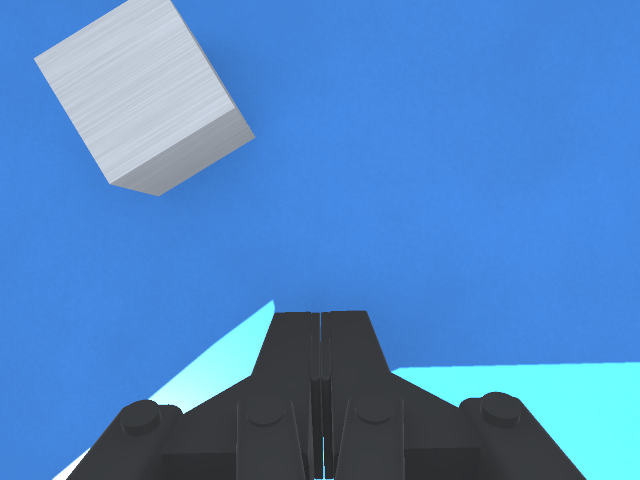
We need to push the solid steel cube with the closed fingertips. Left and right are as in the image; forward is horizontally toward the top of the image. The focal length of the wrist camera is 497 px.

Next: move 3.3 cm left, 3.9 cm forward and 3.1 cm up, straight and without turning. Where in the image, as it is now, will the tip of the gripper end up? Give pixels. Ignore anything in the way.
(40, 92)

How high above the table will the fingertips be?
3.9 cm

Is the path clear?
Yes
